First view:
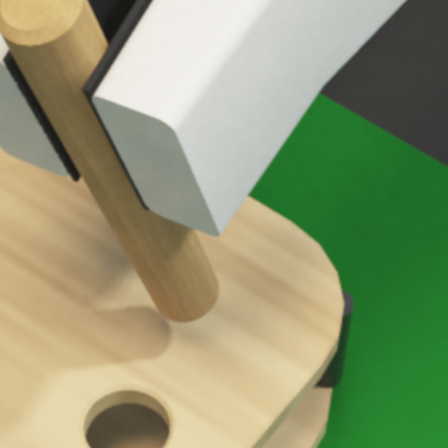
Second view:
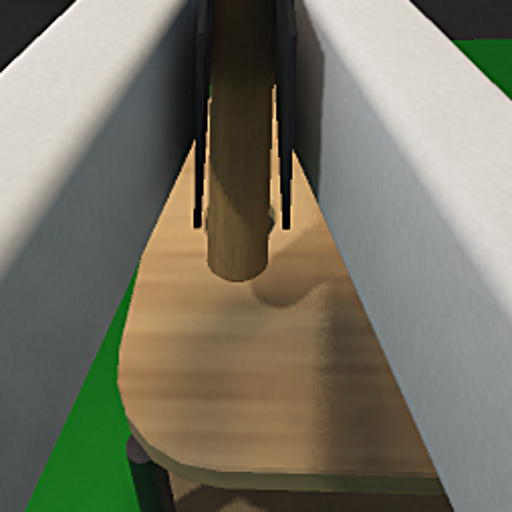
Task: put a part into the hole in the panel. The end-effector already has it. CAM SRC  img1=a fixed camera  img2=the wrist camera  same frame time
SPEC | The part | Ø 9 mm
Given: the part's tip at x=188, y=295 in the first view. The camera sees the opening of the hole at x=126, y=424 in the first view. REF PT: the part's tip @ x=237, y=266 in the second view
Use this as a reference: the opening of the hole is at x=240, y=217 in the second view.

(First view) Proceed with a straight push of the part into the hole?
Not yet. Swing the part's back end 13° to the right and 7° further from the camera, pivoting on its tip. Move the part 9.1 mm to the left and 14.5 mm nearer to the camera. Then slide it straight in.
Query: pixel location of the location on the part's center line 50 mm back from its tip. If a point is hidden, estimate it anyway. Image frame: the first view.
x=74, y=76
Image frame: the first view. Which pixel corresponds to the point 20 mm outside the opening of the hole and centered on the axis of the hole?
x=119, y=342
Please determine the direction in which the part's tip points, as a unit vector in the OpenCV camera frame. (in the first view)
[0.18, 0.34, 0.92]
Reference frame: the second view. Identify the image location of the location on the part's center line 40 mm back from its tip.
x=244, y=15
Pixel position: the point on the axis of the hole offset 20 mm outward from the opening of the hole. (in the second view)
x=226, y=126
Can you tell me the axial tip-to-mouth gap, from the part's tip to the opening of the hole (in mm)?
8.7 mm
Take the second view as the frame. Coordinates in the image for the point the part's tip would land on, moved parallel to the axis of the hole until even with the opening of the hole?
x=243, y=306
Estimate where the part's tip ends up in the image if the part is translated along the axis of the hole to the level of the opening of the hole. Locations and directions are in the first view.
x=188, y=331
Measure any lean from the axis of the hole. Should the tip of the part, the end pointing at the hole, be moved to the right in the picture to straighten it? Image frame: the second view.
Yes
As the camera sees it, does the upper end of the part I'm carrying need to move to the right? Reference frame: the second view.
No
